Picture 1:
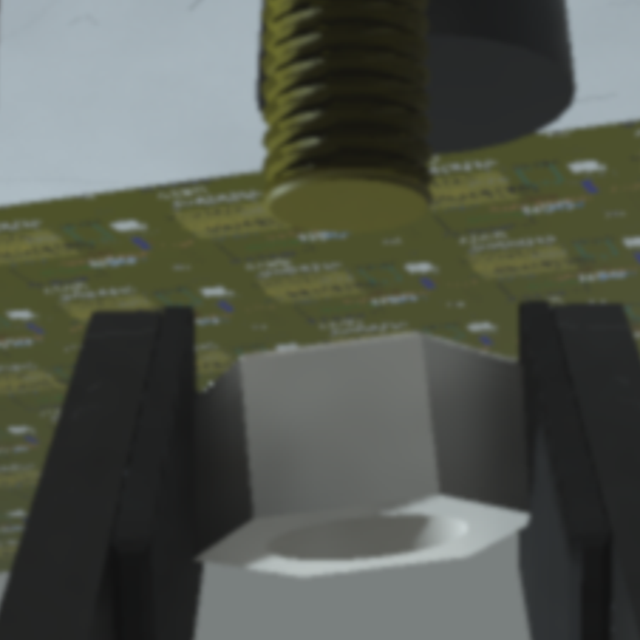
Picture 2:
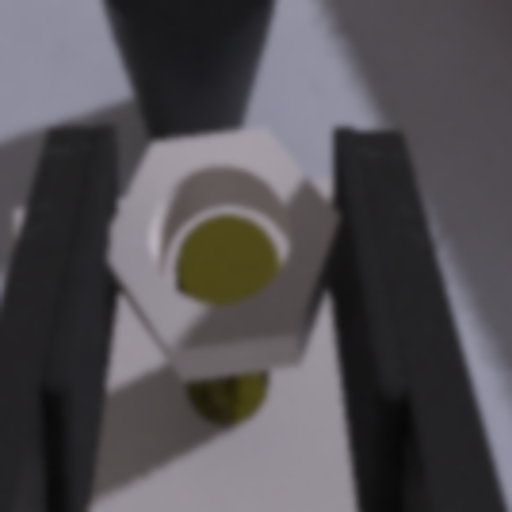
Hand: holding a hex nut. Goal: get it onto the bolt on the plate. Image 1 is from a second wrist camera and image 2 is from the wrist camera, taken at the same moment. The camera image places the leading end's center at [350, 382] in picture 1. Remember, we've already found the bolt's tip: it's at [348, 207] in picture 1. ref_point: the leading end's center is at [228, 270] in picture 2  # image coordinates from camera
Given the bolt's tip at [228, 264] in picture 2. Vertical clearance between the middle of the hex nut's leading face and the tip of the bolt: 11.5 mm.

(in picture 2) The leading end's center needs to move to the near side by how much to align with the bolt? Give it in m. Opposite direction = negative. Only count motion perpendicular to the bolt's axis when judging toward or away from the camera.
-0.0044

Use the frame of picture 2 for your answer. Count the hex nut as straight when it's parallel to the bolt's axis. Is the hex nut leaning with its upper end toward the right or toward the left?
Its upper end is leaning toward the left.

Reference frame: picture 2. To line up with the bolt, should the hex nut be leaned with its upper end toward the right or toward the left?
Its upper end should be leaned toward the right.
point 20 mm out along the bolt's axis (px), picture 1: [353, 555]
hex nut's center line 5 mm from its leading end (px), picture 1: [359, 473]
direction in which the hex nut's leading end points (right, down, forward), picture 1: [-0.09, -0.93, 0.36]
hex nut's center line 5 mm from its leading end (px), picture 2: [223, 249]
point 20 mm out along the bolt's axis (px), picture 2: [229, 176]
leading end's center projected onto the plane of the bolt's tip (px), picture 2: [228, 315]
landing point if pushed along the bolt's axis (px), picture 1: [347, 180]
